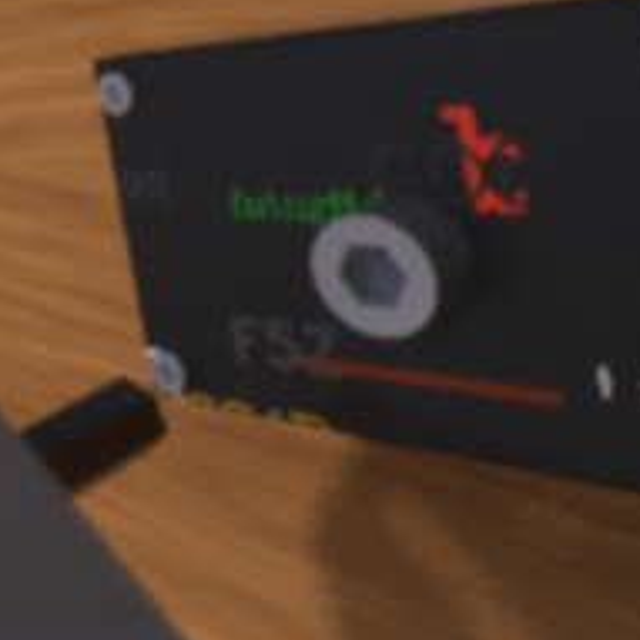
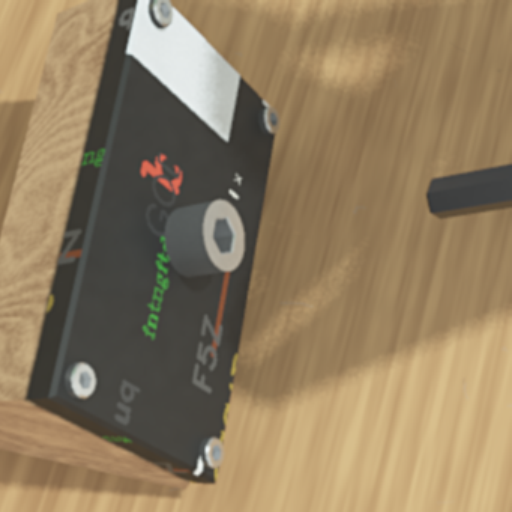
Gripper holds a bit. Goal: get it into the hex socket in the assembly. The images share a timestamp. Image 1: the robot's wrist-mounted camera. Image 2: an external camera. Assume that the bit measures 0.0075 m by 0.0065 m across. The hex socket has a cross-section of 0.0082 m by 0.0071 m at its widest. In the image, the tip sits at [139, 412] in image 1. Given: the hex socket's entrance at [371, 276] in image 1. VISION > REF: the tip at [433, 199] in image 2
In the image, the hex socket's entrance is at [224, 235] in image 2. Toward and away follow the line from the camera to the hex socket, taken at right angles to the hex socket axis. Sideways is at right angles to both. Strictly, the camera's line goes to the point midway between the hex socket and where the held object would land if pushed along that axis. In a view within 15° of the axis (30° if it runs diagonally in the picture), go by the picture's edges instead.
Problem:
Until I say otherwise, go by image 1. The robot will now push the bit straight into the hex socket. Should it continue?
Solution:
No. Twist the bit 18.1° counterclockwise, as seen from its rear end. Then guide it straight in.
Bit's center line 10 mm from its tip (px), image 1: [68, 452]
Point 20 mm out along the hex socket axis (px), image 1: [279, 328]
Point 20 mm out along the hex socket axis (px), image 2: [310, 220]
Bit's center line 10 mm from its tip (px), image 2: [491, 189]
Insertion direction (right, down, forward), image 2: [-0.71, 0.06, 0.70]
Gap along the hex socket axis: 4.4 cm
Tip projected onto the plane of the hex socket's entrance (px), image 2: [224, 235]
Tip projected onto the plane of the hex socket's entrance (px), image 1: [372, 277]
